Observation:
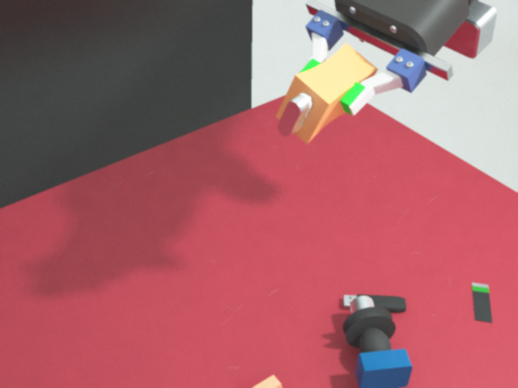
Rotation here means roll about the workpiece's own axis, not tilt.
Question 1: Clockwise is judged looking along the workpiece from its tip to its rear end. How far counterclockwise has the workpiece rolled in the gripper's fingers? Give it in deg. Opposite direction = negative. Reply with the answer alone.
-19
